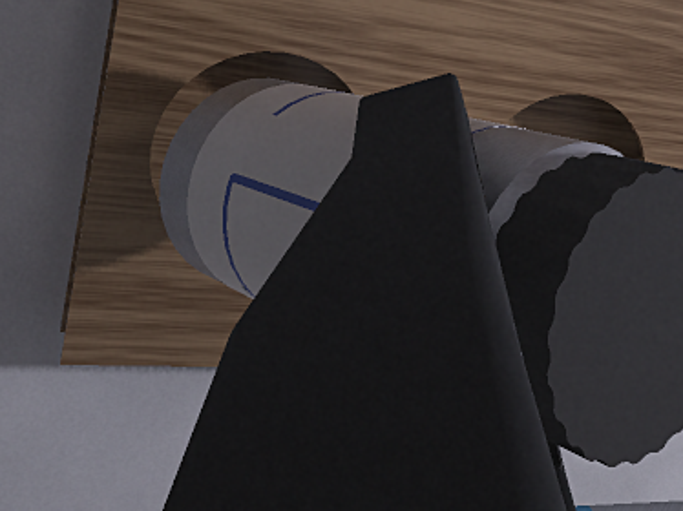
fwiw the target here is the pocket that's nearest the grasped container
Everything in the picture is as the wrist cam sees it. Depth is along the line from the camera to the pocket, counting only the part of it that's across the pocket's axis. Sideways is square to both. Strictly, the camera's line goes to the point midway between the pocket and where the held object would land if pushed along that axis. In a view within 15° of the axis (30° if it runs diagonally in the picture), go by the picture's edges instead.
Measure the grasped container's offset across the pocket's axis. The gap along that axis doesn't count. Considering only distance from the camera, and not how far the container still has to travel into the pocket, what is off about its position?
It is too close to the camera
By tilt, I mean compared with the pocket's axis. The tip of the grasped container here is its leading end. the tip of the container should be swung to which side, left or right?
right
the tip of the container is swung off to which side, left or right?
left
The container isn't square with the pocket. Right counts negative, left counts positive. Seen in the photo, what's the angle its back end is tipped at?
-22°
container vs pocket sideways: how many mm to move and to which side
4.0 mm, right
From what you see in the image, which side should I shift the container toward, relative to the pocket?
The right
